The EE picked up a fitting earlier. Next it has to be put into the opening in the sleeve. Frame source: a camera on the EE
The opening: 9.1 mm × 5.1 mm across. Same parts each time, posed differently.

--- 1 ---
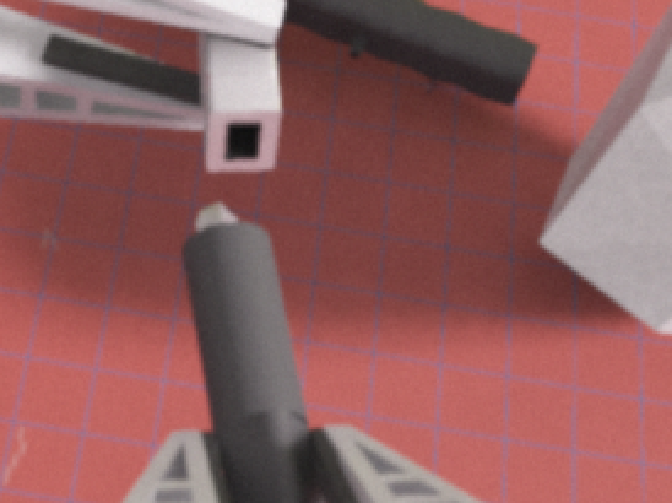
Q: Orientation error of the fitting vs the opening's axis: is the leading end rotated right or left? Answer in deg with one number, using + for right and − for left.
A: -5.6

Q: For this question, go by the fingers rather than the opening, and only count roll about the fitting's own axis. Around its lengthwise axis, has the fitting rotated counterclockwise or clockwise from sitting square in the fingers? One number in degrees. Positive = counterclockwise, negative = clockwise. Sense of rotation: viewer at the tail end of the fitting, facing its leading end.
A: 30.3

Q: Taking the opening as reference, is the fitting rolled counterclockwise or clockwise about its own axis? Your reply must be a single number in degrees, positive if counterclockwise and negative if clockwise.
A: 30.3
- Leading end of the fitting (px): (219, 215)
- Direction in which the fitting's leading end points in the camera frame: [-0.13, -0.84, 0.53]

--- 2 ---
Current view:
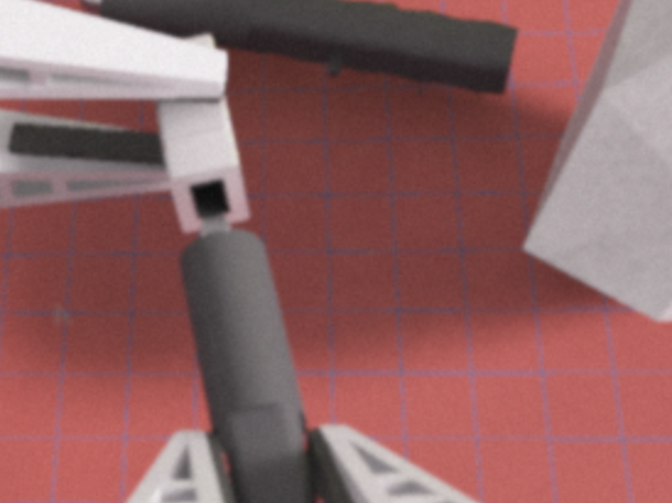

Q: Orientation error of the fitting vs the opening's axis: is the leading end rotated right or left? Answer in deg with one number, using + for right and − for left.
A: -0.9

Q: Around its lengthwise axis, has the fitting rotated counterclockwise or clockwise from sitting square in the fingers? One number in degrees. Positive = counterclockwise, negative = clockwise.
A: 9.9

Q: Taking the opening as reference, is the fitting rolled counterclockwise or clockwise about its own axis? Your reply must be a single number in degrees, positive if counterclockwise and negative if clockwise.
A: -0.6
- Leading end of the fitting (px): (215, 229)
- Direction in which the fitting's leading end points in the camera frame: [-0.14, -0.78, 0.61]

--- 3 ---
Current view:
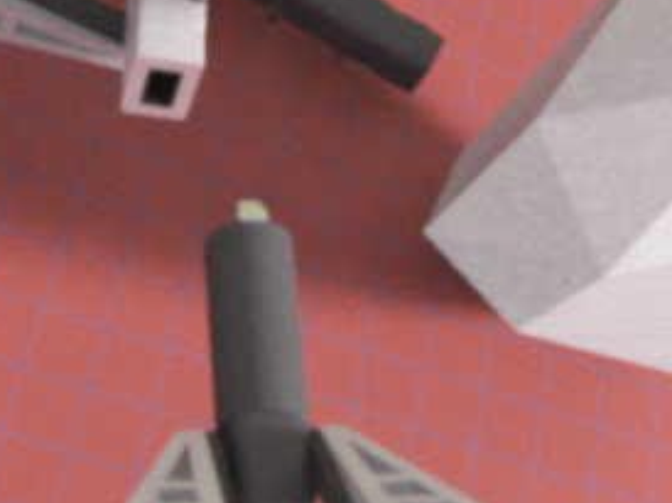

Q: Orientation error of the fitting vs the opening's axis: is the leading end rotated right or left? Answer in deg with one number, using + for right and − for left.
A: -4.4

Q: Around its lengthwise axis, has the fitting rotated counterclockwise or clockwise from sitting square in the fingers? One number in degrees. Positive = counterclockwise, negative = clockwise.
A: -10.4

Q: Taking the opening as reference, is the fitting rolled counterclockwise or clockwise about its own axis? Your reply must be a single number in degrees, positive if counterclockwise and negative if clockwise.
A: -0.2
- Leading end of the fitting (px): (244, 213)
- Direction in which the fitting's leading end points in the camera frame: [-0.04, -0.85, 0.52]

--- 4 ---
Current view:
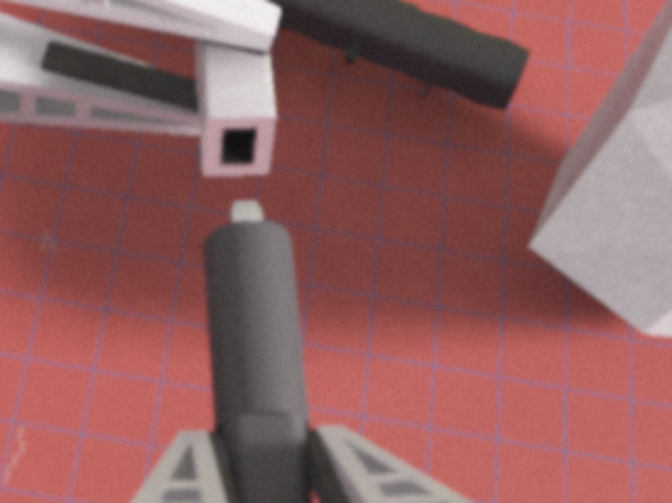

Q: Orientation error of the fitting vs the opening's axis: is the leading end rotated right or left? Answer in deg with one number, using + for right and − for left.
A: 0.0

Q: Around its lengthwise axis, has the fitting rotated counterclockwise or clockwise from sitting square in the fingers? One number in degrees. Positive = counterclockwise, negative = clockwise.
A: 0.0

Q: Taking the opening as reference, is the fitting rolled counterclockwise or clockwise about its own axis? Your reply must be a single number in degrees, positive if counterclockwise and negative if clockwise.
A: 0.0
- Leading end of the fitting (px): (243, 213)
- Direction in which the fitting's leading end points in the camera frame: [-0.04, -0.85, 0.52]

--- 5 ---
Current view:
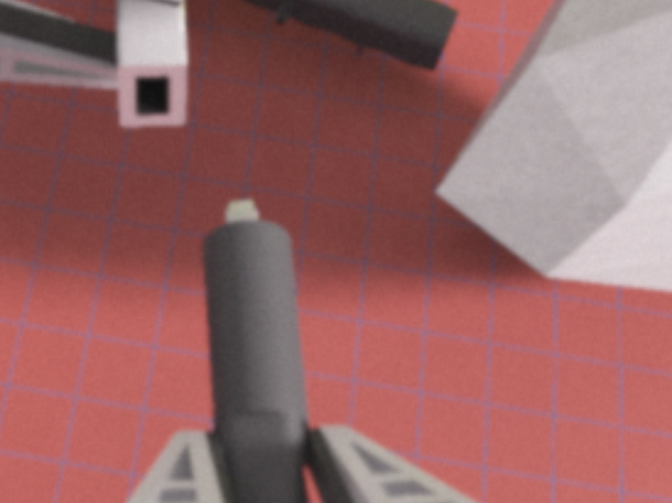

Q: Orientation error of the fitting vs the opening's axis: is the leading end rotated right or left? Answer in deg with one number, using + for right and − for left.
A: 0.0

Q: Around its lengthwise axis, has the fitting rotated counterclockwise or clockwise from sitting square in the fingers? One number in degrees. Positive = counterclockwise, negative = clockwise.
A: 11.2

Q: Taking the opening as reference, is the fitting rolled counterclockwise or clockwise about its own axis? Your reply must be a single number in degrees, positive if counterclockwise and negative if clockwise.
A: 11.2
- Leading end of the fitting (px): (243, 213)
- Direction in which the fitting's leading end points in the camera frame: [-0.04, -0.85, 0.52]

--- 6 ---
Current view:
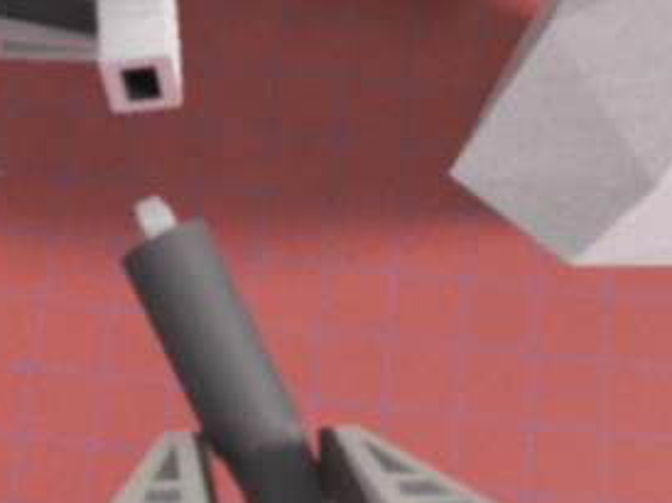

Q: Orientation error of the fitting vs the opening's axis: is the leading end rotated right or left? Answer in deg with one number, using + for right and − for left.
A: -22.4

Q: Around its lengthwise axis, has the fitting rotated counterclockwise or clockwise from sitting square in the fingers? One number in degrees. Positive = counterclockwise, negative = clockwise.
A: -2.5

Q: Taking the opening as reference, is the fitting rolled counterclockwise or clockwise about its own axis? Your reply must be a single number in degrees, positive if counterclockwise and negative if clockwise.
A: -7.2
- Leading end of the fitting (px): (145, 206)
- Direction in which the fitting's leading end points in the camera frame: [-0.43, -0.88, 0.18]
